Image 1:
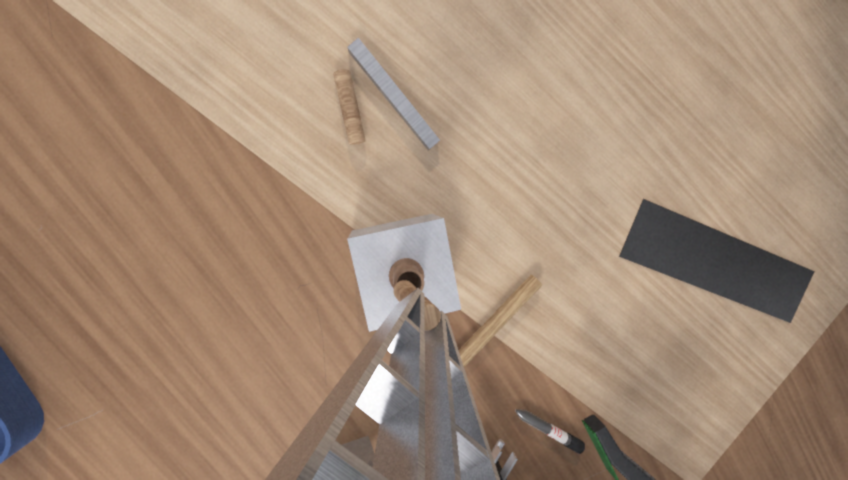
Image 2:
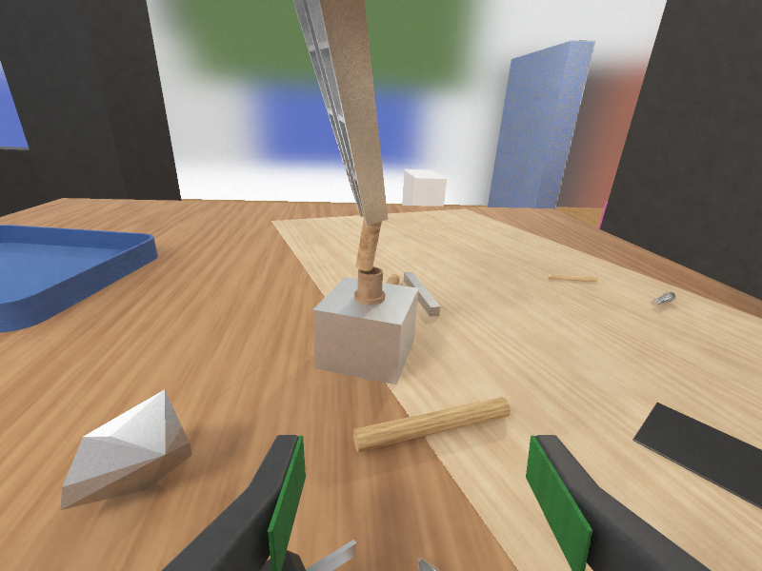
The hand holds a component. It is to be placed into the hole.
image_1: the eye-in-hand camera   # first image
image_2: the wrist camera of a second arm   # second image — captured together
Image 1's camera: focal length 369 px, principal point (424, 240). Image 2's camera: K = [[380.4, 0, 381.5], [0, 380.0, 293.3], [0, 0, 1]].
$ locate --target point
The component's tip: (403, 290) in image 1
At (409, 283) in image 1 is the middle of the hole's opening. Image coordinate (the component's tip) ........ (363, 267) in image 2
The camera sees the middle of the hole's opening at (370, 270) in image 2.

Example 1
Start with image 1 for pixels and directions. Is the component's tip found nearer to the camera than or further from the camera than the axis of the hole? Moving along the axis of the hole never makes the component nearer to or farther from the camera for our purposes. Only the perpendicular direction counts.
Further
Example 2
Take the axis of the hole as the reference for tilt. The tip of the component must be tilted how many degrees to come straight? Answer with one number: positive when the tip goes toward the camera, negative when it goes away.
-3°
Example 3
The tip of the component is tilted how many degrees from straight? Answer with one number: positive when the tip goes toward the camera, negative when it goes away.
+3°
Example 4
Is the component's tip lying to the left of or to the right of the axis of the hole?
Left
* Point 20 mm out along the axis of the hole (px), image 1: (413, 294)
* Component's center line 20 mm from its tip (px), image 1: (414, 301)
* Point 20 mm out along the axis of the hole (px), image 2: (371, 239)
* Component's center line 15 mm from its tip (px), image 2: (368, 244)
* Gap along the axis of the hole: 2 mm
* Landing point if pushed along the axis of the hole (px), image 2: (363, 271)
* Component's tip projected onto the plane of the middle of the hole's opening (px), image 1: (403, 289)
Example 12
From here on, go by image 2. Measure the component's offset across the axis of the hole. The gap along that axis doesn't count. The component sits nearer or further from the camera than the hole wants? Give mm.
Nearer, 1 mm.
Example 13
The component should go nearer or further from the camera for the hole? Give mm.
Further, 1 mm.
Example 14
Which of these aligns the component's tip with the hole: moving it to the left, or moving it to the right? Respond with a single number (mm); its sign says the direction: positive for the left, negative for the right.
-4
